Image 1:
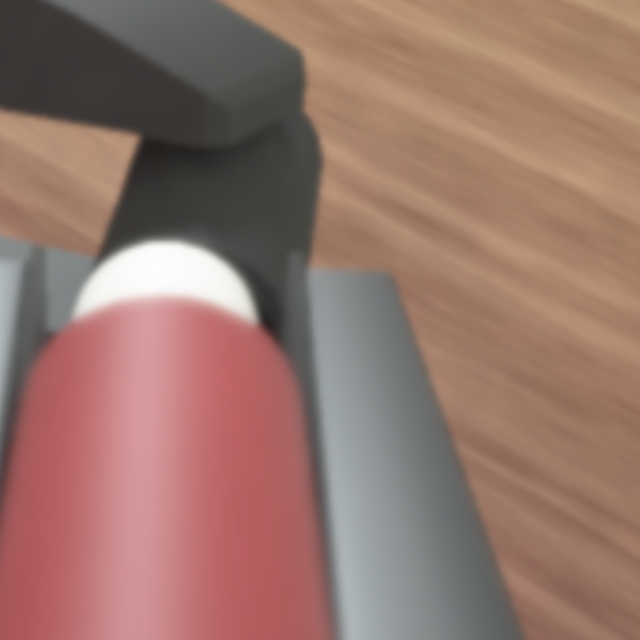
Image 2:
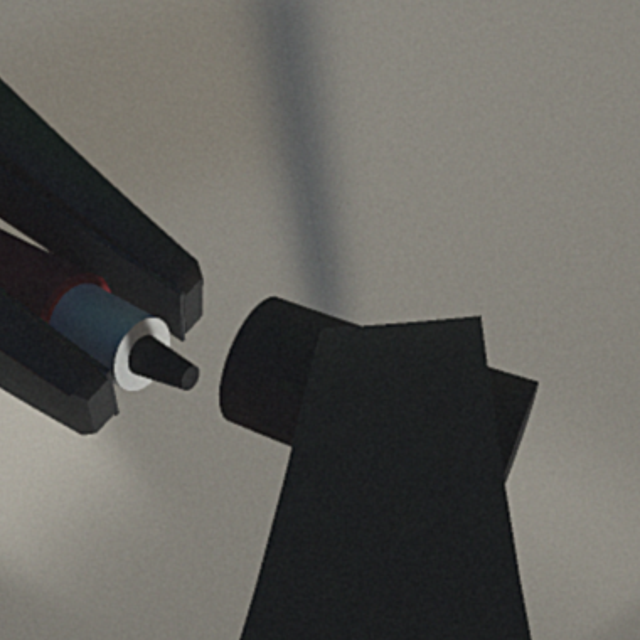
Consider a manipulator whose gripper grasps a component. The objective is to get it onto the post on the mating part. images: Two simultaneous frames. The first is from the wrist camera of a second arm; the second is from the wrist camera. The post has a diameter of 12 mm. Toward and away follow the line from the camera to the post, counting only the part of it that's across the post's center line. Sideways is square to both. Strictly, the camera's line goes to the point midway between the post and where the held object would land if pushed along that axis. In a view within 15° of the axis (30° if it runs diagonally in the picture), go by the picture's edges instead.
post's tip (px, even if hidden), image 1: (166, 280)
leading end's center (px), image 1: (185, 347)
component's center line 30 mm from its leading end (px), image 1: (227, 169)
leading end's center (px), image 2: (252, 358)
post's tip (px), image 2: (190, 378)
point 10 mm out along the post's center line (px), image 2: (251, 407)
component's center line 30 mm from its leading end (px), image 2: (499, 445)
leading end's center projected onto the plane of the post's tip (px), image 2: (178, 326)
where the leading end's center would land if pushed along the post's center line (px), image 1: (185, 413)

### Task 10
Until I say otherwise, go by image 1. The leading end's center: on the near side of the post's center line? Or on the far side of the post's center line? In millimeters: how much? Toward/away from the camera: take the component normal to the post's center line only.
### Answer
far side, 9.1 mm

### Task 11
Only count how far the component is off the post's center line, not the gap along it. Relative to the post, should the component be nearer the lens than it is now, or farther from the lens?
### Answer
Nearer

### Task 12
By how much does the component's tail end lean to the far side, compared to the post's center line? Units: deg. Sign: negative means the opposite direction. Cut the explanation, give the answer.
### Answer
-8

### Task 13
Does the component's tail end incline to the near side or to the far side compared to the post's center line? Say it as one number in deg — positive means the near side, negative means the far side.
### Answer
8

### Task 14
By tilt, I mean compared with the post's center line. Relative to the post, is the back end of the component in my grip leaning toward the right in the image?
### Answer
Yes

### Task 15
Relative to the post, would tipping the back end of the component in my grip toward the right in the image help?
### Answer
No
